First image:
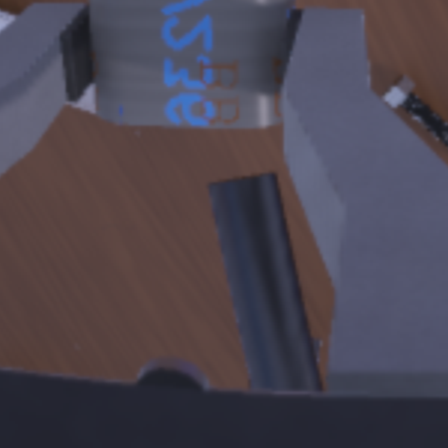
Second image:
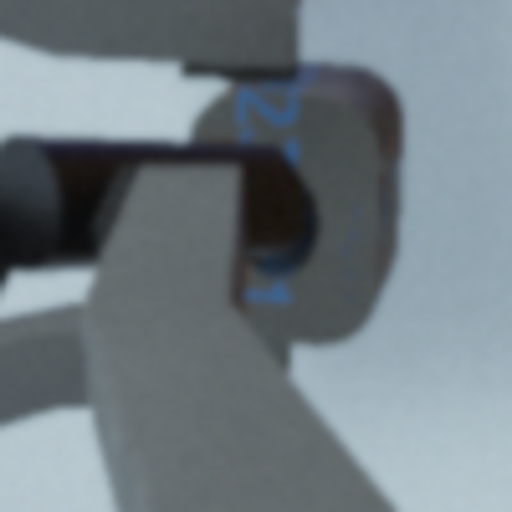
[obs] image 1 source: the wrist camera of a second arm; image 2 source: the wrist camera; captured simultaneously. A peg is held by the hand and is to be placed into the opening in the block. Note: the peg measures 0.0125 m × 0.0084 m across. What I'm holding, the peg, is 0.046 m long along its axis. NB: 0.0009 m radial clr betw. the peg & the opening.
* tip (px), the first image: (241, 178)
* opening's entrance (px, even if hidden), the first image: (195, 104)
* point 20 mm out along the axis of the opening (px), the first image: (201, 217)
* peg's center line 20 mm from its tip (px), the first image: (266, 294)
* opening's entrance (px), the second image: (277, 223)
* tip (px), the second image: (270, 198)
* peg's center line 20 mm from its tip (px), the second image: (175, 200)
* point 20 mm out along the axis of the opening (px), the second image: (240, 274)
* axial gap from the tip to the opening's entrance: 13.2 mm
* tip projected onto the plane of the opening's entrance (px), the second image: (293, 169)
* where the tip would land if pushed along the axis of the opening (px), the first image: (238, 102)
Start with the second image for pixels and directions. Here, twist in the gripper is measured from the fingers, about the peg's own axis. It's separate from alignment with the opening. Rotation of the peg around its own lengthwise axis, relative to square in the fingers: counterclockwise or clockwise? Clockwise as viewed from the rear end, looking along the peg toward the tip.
counterclockwise
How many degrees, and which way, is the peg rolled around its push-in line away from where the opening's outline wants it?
16° counterclockwise.
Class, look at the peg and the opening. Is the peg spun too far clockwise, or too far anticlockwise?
anticlockwise
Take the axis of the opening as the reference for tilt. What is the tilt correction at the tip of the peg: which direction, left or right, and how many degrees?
Left, 17°
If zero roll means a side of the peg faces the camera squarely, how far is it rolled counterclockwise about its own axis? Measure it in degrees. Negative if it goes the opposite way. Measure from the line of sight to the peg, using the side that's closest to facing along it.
8
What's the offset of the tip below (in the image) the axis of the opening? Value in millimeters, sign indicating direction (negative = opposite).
-6.8
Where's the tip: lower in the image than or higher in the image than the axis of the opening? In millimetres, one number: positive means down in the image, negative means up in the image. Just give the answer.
-6.8
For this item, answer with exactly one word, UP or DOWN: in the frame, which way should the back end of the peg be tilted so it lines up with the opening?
DOWN
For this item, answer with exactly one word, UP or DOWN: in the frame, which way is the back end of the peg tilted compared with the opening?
UP
